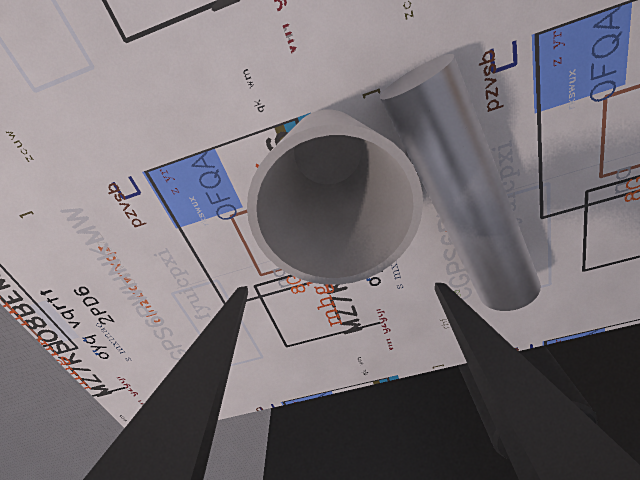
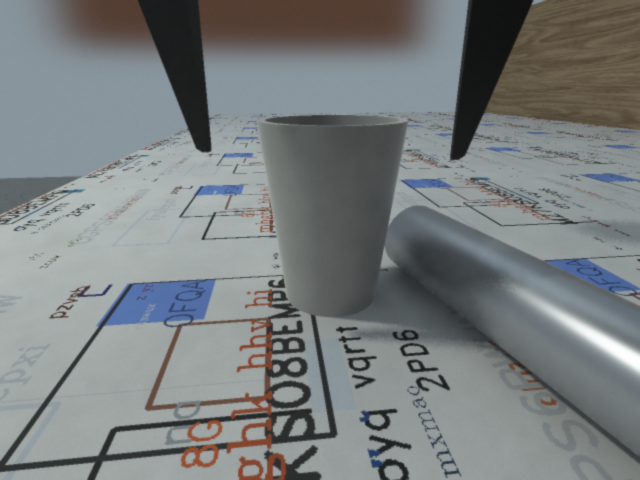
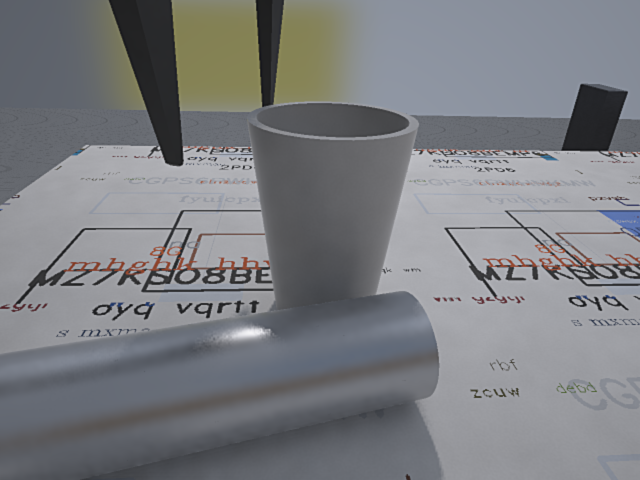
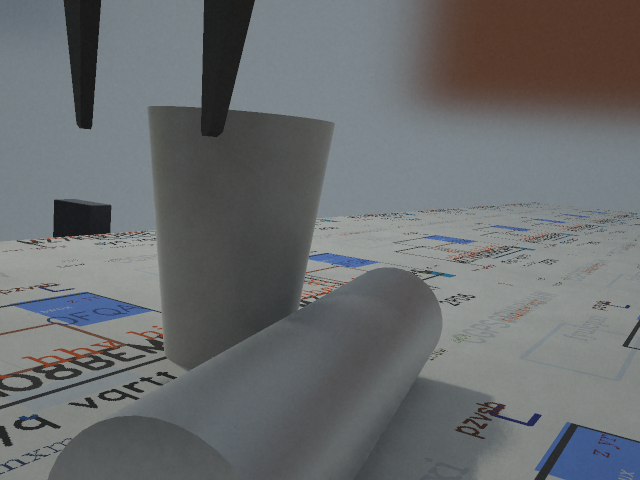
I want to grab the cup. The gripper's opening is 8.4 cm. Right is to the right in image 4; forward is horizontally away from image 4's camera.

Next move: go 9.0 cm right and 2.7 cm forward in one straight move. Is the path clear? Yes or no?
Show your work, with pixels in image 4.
Path of the gripper's tip: (137, 132) to (414, 155)
Height above the table: 7.7 cm to 7.7 cm
After 2.5 cm, a finger hits the cup at (166, 111).
Answer: No
